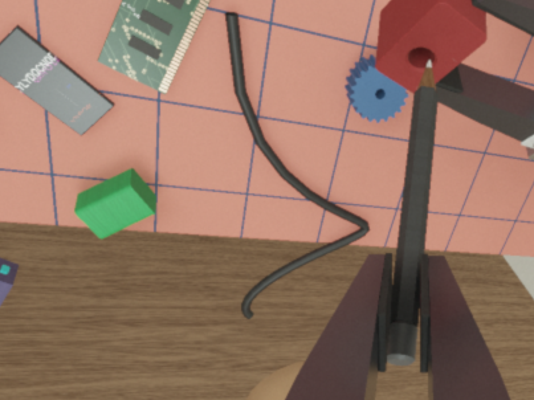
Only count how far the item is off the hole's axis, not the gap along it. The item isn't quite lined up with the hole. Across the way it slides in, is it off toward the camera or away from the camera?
toward

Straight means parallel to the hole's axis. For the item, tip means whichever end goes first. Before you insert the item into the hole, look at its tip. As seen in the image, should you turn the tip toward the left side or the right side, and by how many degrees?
The left side, 3 degrees

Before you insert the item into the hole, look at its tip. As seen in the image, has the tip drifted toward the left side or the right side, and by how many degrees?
The right side, 3 degrees

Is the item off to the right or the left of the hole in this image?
The right

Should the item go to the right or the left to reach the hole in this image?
The left
